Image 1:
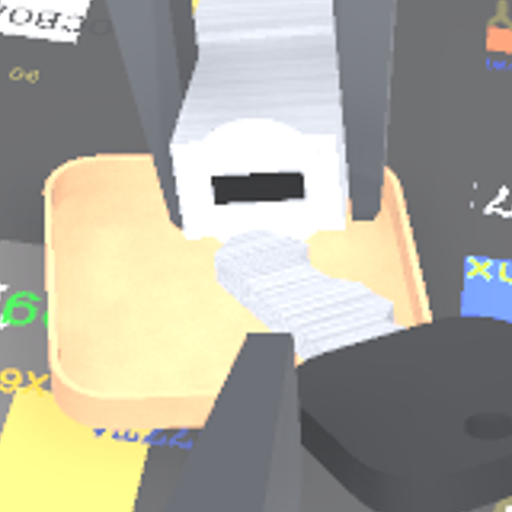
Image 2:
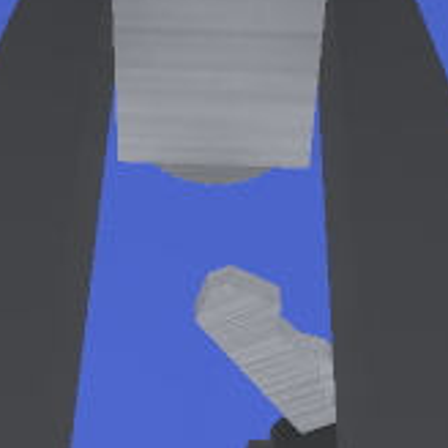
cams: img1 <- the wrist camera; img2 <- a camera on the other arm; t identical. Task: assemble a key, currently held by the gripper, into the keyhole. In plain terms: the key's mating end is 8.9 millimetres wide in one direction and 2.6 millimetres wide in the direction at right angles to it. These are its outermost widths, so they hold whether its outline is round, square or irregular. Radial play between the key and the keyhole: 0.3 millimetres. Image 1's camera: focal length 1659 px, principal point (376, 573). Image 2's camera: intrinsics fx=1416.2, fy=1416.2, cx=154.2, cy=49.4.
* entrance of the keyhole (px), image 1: (258, 187)
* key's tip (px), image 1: (245, 245)
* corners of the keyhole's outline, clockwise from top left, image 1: (210, 175), (302, 170), (306, 199), (214, 204)
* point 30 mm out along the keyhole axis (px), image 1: (226, 333)
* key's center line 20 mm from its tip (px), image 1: (347, 329)
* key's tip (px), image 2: (219, 279)
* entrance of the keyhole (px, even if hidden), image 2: (214, 122)
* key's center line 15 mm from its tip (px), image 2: (291, 360)
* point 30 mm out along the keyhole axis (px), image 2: (208, 319)
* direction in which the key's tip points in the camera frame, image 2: [-0.52, -0.65, -0.55]
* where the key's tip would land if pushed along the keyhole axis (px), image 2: (224, 147)
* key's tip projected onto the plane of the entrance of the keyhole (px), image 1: (264, 159)

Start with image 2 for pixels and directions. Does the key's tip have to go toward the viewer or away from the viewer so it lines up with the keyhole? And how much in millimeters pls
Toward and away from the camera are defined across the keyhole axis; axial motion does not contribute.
away, 3 mm

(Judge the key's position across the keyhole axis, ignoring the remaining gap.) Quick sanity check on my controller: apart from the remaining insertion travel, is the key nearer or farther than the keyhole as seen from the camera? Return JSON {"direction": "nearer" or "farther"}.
{"direction": "nearer"}

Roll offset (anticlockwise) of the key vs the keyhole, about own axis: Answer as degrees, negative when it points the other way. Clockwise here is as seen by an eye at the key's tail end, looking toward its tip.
-3

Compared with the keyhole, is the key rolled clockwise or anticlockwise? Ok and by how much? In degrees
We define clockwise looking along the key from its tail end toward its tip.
clockwise, 3°
